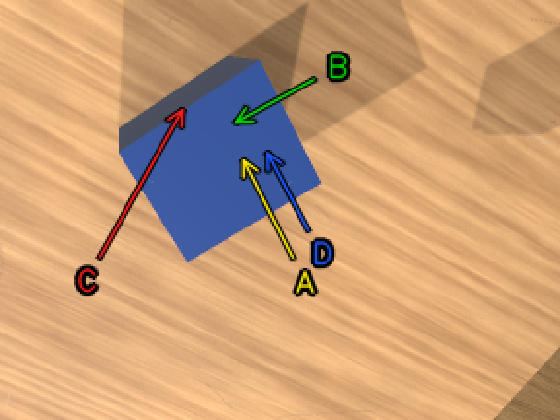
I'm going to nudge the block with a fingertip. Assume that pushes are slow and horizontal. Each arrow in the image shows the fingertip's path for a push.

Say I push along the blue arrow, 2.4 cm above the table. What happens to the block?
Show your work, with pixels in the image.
The push goes from [308, 230] to [267, 153].
In the image, it goes mostly up.
The center of mass is at [208, 152].
The push's line passes right of the center of mass.
Pushing up, right of the center of mass, turns it counterclockwise.
Answer: It slides, and turns counterclockwise by about 30° (seen from above).
